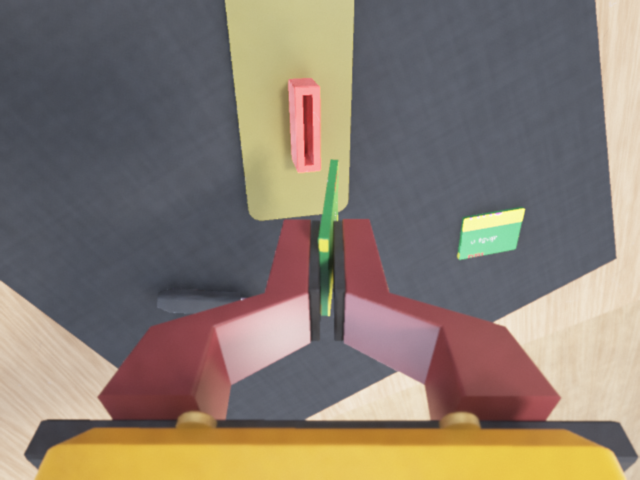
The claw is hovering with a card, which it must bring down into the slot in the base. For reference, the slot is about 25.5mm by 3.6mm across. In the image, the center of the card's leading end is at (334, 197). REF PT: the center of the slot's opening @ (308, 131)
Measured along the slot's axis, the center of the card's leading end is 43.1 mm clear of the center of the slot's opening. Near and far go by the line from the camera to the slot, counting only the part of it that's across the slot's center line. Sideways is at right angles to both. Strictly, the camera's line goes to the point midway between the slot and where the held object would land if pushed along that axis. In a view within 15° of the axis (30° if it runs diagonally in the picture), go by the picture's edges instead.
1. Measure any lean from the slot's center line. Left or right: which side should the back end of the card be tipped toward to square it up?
Right

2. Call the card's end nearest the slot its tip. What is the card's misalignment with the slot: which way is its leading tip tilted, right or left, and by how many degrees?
Right, 19 degrees
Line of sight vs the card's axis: 35 degrees
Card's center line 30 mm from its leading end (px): (325, 274)

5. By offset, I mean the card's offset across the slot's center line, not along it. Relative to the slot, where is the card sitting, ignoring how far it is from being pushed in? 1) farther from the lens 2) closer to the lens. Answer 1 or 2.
1
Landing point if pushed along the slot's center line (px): (306, 145)

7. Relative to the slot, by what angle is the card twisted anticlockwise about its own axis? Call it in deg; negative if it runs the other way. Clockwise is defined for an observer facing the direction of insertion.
1
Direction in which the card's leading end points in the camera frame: [0.09, -0.65, 0.76]
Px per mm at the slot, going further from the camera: 2.7
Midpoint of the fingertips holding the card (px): (326, 245)
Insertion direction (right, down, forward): [-0.21, -0.52, 0.83]
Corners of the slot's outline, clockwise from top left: (302, 95), (312, 94), (313, 165), (304, 165)

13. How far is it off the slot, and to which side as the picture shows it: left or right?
3.1 mm to the left

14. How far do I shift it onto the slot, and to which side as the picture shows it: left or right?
3.1 mm to the right
